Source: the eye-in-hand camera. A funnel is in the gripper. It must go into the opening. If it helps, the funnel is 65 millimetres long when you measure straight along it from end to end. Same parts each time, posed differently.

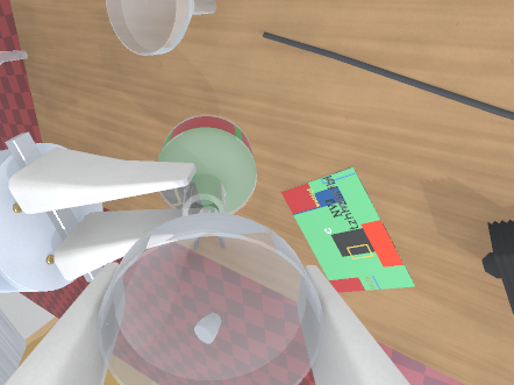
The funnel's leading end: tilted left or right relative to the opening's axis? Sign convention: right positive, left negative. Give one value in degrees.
-1.2
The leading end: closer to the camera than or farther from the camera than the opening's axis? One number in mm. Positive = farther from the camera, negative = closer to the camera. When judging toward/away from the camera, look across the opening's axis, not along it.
-4
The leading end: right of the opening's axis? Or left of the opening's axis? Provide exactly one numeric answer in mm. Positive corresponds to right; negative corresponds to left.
2
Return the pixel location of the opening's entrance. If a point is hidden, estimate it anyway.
(203, 213)

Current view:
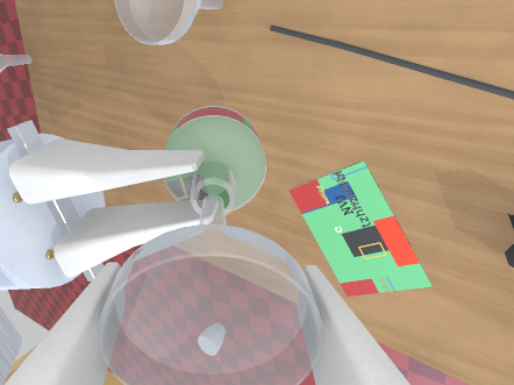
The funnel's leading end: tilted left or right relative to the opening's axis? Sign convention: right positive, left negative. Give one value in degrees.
0.0
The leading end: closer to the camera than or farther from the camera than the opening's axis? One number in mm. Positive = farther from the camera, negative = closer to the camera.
0
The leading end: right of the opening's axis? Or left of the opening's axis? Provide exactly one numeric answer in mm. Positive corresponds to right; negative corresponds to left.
0
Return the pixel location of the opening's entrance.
(213, 199)

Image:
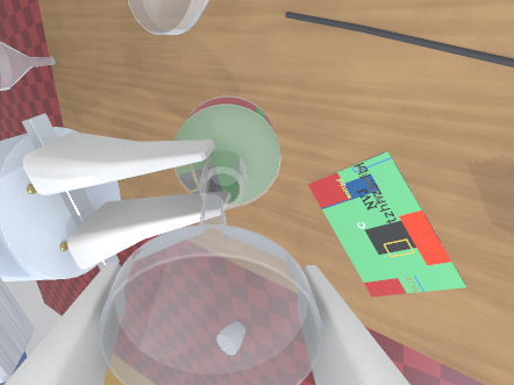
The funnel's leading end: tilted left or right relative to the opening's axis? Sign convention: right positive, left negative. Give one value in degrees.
-4.0
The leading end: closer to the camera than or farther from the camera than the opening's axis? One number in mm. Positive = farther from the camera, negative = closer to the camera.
6
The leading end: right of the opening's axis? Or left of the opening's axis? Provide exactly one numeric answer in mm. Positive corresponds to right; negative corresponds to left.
-3
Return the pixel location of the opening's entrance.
(222, 189)

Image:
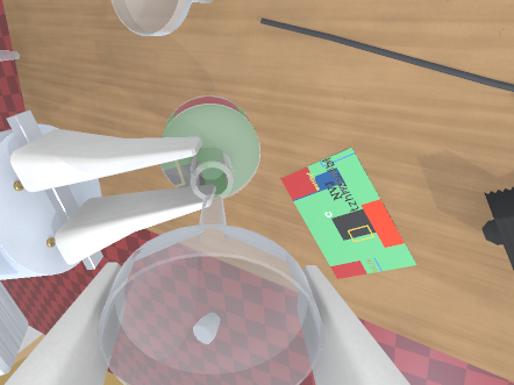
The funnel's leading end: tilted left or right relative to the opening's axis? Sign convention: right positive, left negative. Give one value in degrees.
2.6
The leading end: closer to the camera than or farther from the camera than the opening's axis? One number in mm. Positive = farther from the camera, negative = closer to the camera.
4
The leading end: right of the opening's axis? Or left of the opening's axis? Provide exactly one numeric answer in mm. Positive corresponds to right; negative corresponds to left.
0
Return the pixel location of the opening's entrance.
(212, 182)

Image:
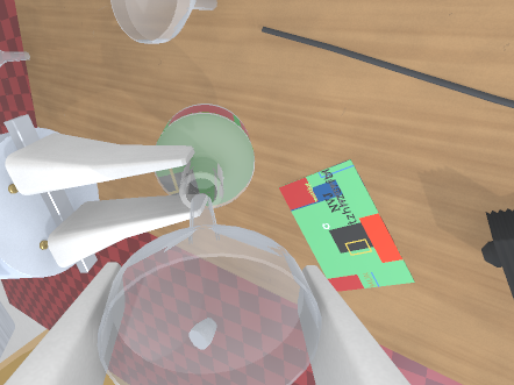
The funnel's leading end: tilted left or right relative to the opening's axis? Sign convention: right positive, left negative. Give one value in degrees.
-4.6
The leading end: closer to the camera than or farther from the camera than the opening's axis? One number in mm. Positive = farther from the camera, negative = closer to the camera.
0
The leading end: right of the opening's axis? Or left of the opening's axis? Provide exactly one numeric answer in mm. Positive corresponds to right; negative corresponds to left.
0
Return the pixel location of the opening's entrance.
(201, 192)

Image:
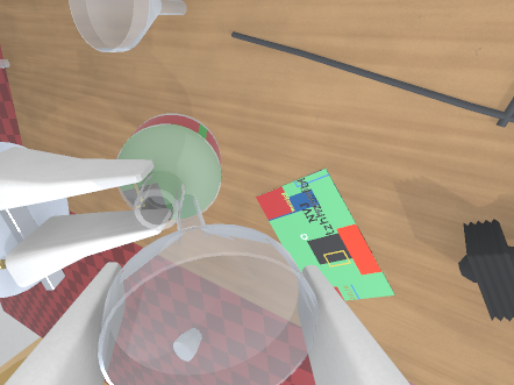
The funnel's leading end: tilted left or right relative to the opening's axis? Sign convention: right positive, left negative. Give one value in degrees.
-10.1
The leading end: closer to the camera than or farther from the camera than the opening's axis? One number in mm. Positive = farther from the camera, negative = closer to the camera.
-7
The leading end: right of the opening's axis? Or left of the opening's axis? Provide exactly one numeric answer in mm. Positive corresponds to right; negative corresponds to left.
11
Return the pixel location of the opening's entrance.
(157, 210)

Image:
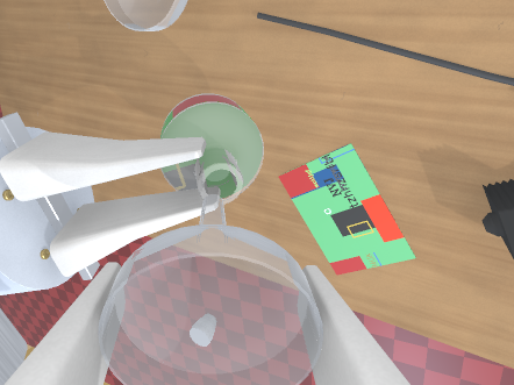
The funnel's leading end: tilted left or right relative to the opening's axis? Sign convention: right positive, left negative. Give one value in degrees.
6.3
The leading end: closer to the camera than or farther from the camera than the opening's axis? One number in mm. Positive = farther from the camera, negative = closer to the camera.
5
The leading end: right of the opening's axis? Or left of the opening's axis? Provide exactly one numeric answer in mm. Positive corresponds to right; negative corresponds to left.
-5
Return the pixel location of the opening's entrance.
(220, 184)

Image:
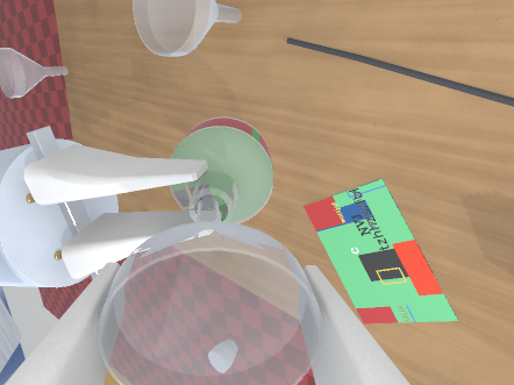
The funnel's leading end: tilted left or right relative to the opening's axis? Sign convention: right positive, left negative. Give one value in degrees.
-8.4
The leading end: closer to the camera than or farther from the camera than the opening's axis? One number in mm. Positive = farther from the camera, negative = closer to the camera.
-2
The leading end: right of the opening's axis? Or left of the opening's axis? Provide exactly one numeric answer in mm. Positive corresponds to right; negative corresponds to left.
-2
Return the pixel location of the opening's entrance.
(211, 209)
